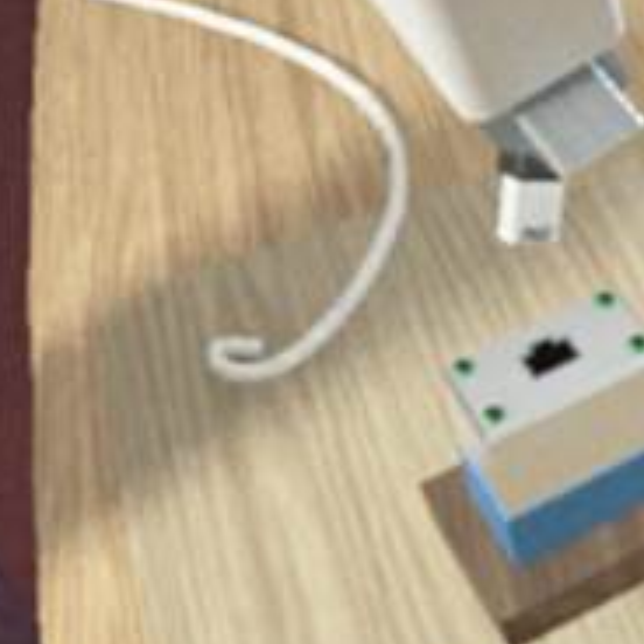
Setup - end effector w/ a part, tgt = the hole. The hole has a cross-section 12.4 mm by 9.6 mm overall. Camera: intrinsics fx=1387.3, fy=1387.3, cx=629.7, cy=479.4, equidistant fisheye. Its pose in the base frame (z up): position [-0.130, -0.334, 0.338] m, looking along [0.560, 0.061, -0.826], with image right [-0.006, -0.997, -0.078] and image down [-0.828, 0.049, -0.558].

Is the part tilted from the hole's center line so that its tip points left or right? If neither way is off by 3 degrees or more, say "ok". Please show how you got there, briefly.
Tip at (527, 239)
10 mm back along its center line: (532, 197)
If it were straight, that would be at (521, 208)
The difference has a component of 12.6 px right
At about 4.5 px/mm, that's 12.6 / 4.5 = 2.8 mm
Its upper end leans asin(2.8 / 10) = 16° that way, so its tip points left
Final answer: Left

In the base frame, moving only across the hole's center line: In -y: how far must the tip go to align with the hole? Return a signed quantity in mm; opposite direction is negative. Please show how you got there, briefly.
Move right ≈ 0.0 mm, along [0.18, -0.98, 0.00]
Move away from the camera ≈ -4.6 mm, along [0.98, 0.18, 0.00]
y: 0.0 × -0.98 + -4.6 × 0.18 = -0.8 mm
Final answer: 0.8

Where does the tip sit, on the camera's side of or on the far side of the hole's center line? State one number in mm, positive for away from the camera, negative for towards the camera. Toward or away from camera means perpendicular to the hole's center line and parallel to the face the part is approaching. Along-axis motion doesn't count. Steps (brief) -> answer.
Tip at (527, 239), hole at (550, 357)
Gap along the axis ≈ 37.0 mm
Pushed straight in, it lands at (548, 343)
Its miss has a component of 14.4 px away from the camera
Scale that way ≈ 3.11 px/mm
Offset = 14.4 / 3.11 = 4.6 mm
Final answer: 4.6

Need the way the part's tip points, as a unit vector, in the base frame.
[-0.50, 0.19, -0.84]

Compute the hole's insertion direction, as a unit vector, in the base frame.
[0.00, 0.00, -1.00]

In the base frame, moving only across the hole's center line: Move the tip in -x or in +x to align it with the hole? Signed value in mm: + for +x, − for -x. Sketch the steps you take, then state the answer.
Move right ≈ 0.0 mm, along [0.18, -0.98, 0.00]
Move away from the camera ≈ -4.6 mm, along [0.98, 0.18, 0.00]
x: 0.0 × 0.18 + -4.6 × 0.98 = -4.5 mm
Final answer: -4.5

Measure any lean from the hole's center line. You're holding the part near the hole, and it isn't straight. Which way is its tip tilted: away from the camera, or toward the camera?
toward

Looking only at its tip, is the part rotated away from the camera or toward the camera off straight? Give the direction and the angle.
Toward the camera, 29°

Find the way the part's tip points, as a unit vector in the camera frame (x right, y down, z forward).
[-0.13, 0.90, 0.43]

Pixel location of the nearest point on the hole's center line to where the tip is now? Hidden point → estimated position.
(530, 254)
